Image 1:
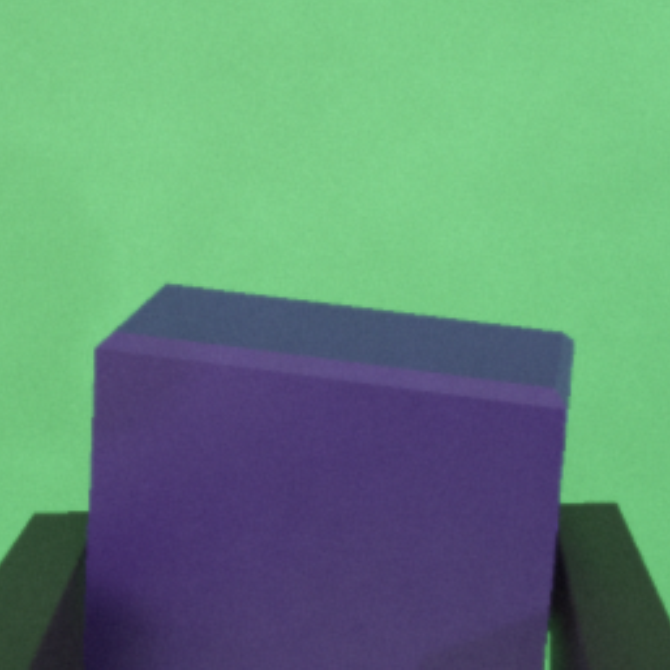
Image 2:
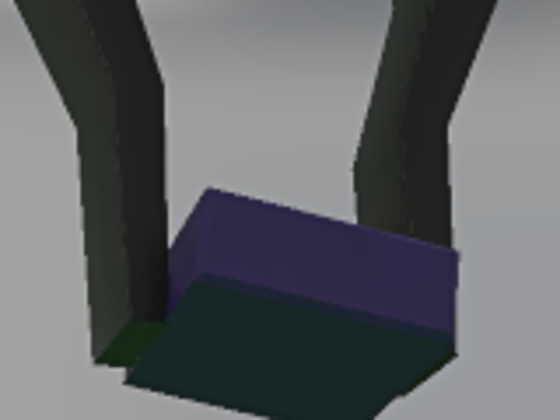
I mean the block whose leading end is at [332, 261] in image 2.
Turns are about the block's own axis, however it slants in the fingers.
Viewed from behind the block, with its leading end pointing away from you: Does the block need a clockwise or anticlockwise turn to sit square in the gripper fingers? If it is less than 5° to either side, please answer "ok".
Clockwise
